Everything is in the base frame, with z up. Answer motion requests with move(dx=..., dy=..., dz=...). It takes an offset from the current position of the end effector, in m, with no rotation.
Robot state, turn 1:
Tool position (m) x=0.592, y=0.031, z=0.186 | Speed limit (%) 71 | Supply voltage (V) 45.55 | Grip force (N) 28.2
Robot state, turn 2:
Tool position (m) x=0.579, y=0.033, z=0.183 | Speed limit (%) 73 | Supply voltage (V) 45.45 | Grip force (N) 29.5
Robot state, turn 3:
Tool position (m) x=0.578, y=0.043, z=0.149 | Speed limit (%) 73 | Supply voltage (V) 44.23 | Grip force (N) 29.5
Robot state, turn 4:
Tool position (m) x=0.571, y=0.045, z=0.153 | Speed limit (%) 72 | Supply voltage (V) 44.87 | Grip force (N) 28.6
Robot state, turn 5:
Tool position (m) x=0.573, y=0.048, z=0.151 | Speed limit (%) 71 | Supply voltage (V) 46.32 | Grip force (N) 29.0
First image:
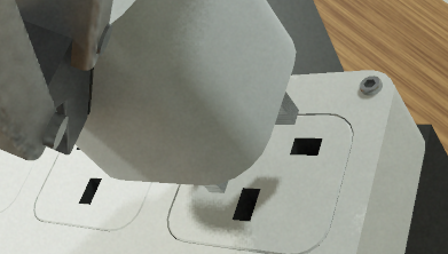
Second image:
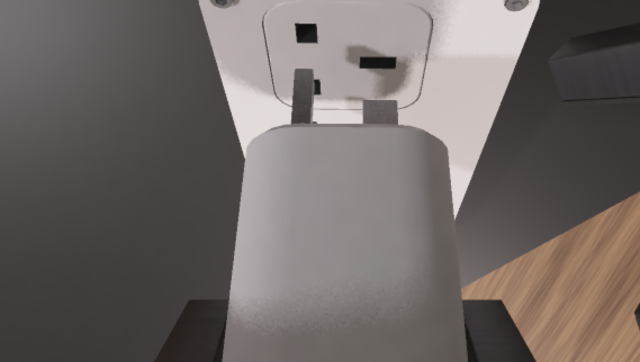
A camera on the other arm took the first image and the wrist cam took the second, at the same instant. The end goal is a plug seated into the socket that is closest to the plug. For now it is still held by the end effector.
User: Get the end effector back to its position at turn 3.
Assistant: move(dx=0.005, dy=-0.005, dz=-0.002)
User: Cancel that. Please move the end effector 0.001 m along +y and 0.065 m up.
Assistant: move(dx=0.000, dy=0.001, dz=0.065)
